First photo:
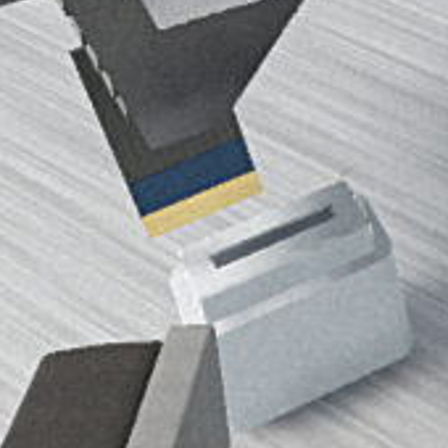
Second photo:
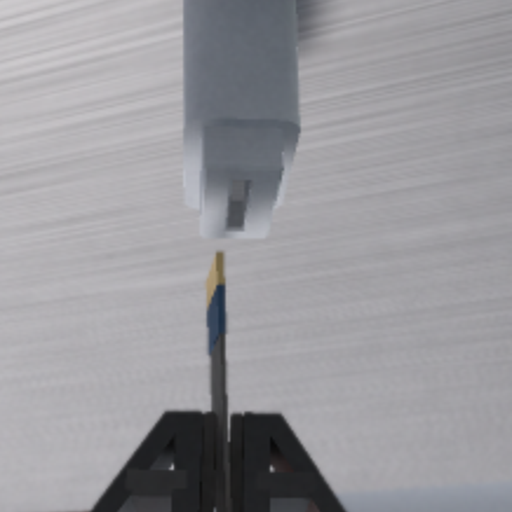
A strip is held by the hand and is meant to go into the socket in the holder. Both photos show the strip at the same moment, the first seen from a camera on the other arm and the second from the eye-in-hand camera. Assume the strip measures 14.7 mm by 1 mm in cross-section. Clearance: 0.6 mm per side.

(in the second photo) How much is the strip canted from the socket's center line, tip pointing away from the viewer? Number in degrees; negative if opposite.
-3

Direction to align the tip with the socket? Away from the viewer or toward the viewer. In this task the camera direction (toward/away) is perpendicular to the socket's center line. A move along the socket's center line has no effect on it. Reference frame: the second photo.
toward

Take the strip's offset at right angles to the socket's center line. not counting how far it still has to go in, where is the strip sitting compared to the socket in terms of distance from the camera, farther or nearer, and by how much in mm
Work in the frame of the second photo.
farther, 7 mm

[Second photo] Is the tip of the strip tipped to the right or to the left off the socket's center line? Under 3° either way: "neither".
neither

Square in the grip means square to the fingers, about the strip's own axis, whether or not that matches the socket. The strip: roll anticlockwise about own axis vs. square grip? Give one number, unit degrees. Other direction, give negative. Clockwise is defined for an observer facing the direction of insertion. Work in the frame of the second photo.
-6

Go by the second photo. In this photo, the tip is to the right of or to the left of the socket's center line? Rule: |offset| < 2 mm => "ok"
left

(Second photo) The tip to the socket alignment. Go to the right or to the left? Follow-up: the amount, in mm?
right, 3 mm

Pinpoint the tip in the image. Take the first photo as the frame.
(206, 212)

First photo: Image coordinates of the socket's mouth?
(273, 235)

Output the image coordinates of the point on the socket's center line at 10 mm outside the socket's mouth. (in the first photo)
(258, 180)

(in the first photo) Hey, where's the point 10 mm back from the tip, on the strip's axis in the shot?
(184, 158)

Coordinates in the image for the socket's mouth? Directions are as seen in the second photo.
(238, 207)

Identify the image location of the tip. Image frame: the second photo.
(214, 267)

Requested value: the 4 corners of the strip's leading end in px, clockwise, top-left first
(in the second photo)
(216, 251), (224, 251), (213, 282), (205, 282)

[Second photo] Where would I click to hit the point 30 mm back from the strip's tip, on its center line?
(222, 505)

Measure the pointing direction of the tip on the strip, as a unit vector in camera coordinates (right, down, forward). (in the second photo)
[-0.05, -0.99, 0.16]

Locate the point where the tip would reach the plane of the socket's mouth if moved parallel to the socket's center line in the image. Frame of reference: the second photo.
(213, 226)

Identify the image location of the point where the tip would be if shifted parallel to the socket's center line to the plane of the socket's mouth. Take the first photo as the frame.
(215, 243)
